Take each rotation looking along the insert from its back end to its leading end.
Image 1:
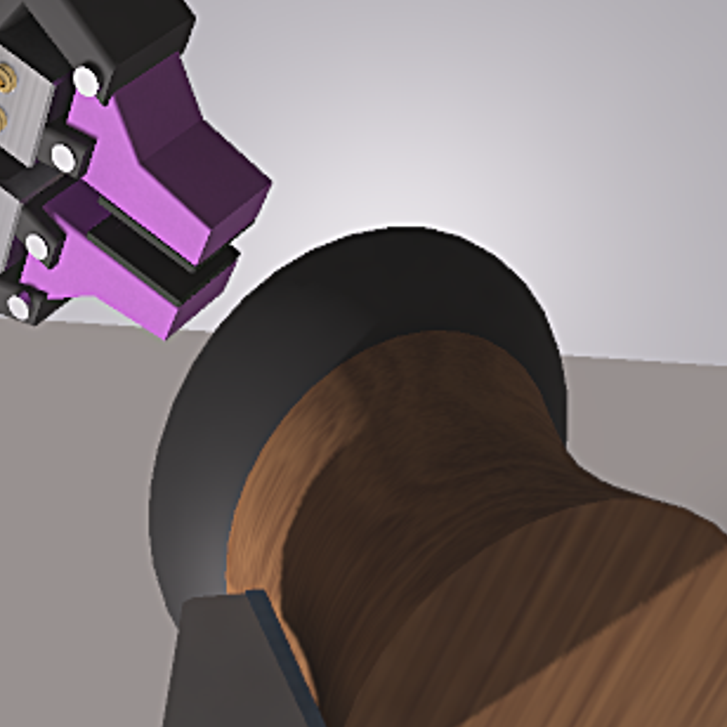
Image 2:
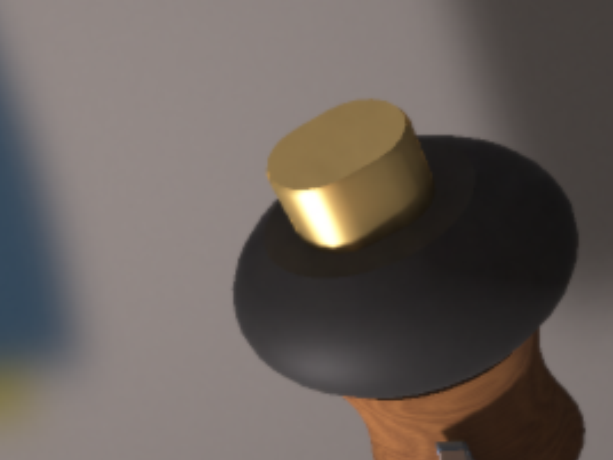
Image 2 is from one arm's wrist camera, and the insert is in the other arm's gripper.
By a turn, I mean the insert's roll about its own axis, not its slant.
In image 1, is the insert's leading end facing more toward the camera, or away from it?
away
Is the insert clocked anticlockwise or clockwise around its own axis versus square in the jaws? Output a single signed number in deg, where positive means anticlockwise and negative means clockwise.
-25
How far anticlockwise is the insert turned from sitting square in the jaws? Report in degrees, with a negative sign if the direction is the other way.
-25
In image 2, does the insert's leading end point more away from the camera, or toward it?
toward
